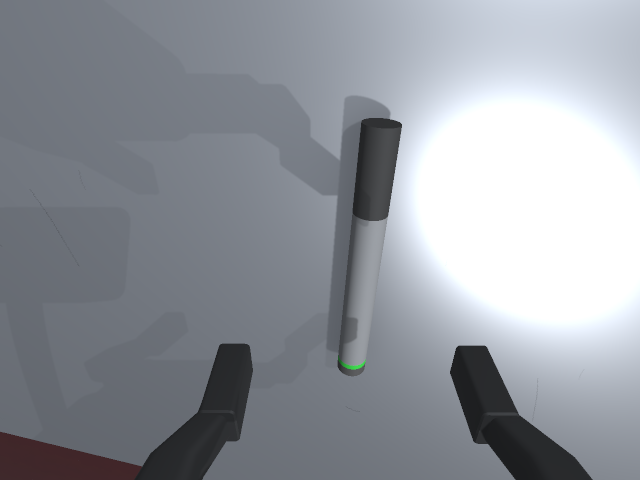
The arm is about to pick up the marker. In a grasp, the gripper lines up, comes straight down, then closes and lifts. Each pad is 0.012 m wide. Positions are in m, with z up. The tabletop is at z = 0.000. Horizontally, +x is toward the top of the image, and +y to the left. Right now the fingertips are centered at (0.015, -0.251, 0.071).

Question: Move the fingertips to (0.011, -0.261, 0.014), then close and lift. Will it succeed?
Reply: No
